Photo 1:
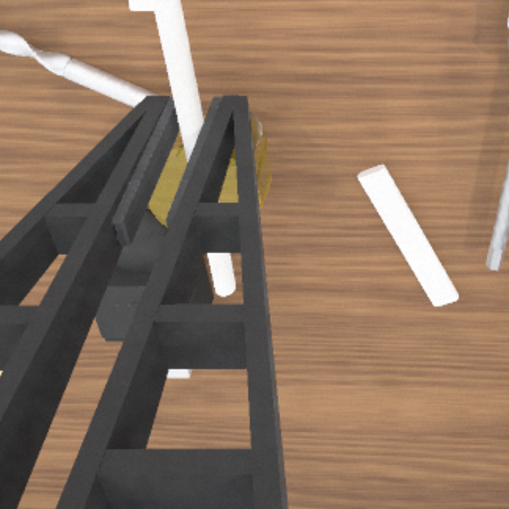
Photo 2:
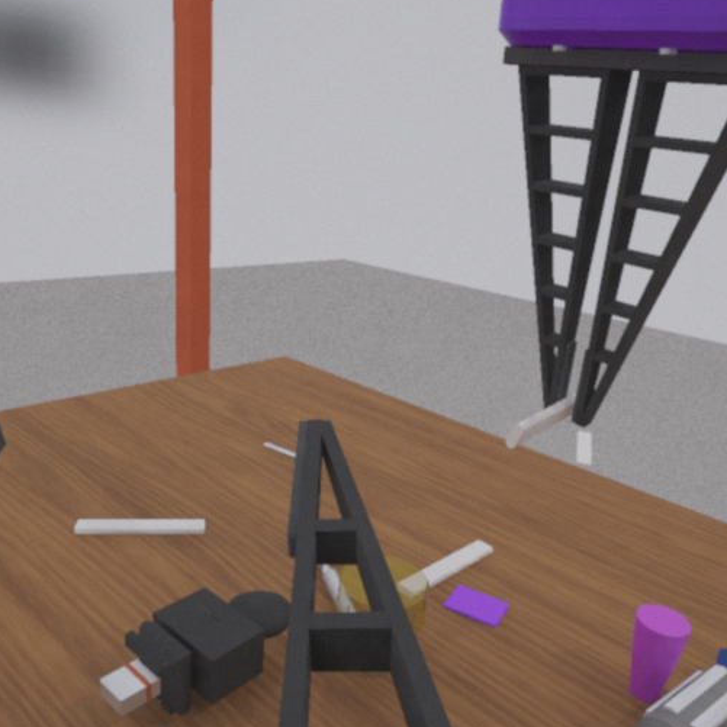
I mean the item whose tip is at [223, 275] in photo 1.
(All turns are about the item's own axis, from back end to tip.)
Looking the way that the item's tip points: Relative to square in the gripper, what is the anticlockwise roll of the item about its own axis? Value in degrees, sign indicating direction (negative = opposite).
19.0

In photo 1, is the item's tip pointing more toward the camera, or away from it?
away

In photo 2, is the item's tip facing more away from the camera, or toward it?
toward
